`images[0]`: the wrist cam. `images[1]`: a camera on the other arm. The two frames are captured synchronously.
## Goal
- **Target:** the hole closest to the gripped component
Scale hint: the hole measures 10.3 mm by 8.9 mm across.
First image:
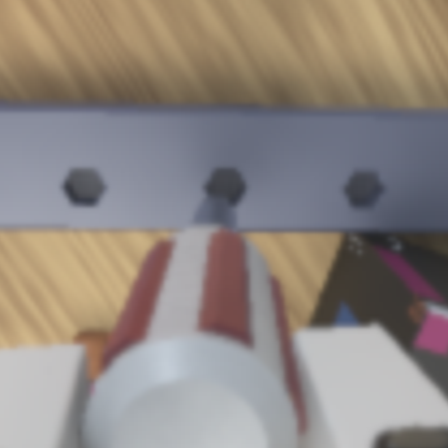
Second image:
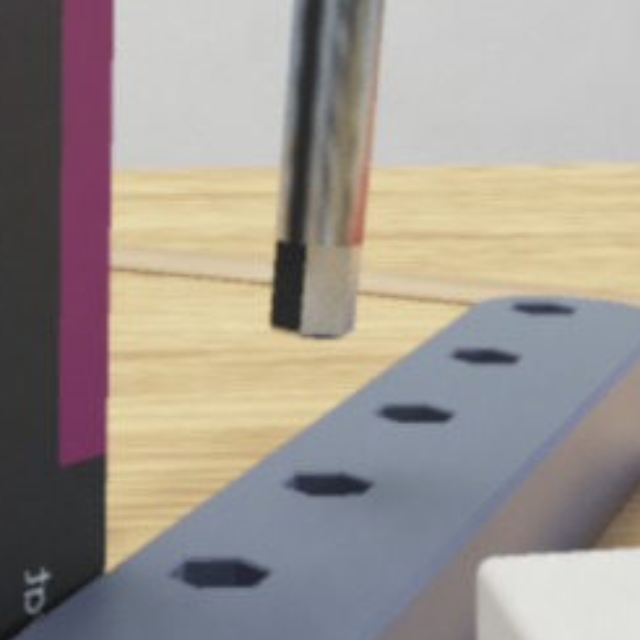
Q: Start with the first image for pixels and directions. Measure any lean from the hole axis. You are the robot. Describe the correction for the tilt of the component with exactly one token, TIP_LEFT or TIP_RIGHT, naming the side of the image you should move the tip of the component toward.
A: TIP_LEFT
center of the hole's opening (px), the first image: [225, 188]
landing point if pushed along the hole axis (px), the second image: [305, 472]
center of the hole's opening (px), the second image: [327, 483]
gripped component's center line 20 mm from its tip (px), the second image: [326, 144]
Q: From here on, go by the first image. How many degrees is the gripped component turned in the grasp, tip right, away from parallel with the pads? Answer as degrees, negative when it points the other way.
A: 3
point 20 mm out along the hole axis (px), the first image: [230, 203]
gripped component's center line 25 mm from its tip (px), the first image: [213, 234]
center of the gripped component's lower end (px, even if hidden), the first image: [215, 214]
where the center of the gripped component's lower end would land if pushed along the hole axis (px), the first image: [212, 203]
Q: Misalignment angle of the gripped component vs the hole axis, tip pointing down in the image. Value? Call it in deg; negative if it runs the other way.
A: 1
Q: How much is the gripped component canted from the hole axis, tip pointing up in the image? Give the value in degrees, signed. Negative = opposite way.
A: -1
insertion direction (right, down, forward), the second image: [-0.02, 0.95, 0.32]
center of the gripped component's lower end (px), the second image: [311, 333]
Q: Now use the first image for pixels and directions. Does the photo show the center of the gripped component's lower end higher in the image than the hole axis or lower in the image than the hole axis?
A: lower
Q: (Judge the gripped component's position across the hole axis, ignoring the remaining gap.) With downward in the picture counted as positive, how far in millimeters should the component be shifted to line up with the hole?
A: -3.4 mm
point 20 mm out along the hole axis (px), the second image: [335, 300]
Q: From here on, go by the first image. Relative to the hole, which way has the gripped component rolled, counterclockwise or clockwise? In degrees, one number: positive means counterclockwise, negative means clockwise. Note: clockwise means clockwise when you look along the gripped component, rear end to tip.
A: 4
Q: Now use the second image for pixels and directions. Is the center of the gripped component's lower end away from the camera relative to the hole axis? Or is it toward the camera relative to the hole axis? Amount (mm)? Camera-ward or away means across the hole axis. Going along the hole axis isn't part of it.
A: away, 4.0 mm
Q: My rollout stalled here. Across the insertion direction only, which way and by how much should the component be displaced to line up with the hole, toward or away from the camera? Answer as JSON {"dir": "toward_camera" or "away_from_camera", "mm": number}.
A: {"dir": "toward_camera", "mm": 4.0}
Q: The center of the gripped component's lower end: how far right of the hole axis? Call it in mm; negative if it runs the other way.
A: -2.4
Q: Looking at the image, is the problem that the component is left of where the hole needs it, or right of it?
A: It's left of it.
